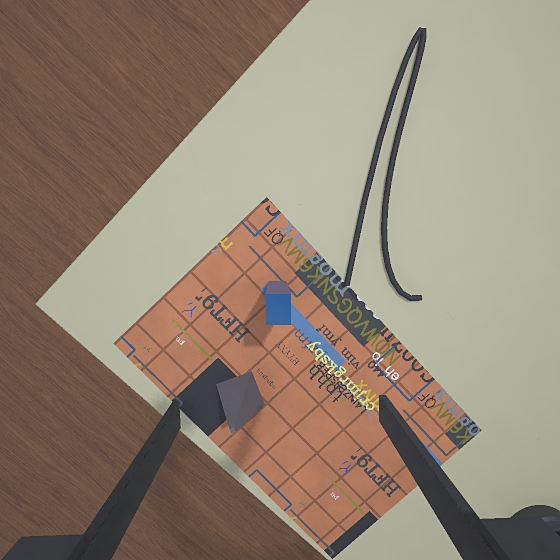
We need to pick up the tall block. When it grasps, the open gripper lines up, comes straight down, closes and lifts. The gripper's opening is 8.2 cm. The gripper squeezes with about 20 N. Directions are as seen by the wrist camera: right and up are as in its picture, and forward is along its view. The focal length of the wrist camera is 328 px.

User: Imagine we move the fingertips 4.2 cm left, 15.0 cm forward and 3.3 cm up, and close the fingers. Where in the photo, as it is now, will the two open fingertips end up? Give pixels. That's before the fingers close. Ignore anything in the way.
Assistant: (184, 306) and (278, 303)

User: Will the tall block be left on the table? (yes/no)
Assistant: yes

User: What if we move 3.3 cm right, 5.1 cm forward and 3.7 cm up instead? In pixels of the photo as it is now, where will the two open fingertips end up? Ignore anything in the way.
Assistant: (266, 311) and (409, 307)

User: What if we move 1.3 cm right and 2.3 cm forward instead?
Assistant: (222, 394) and (391, 389)

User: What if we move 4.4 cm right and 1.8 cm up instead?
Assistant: (287, 371) and (484, 364)

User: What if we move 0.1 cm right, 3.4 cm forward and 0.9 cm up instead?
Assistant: (202, 370) and (360, 364)
